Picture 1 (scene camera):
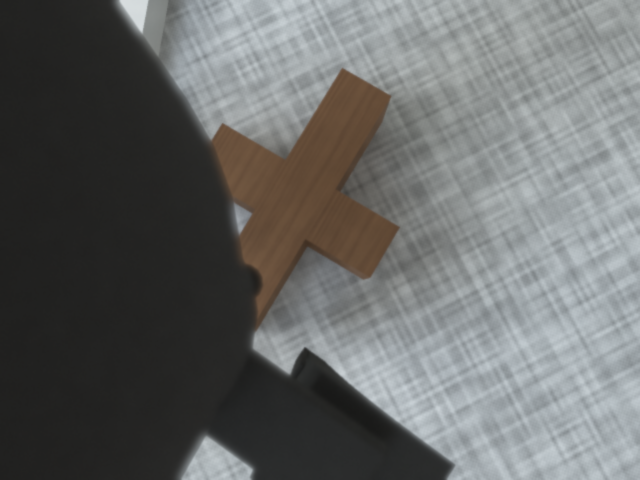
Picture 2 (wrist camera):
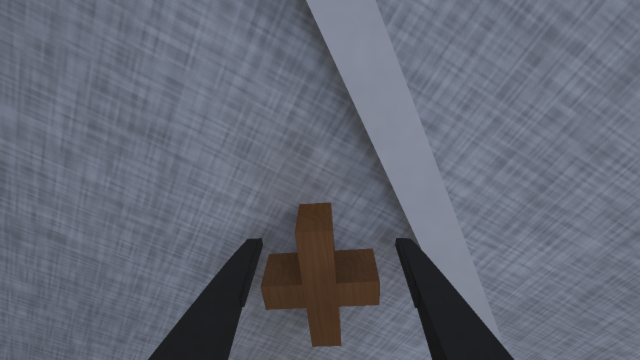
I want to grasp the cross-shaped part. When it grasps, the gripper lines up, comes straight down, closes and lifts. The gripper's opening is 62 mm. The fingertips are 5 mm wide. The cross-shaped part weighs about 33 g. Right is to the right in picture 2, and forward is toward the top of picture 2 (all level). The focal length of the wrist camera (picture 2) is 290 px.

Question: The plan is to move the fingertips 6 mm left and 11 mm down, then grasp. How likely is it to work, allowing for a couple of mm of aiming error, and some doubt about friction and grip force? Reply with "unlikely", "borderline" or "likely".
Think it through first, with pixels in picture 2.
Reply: Open fingertips: [254, 227] and [378, 227]
Their height above the table: 14 mm
Way in: clear.
The fingers overlap it by 11 mm from their tips.
Width at the pads: 16 mm
Once gripped, the pads press on it head-on.
Weight: about 33 g
Center of mass: [321, 278], 36 mm horizontally from the middle of where it's gripped
The pads can hold that.
Answer: likely
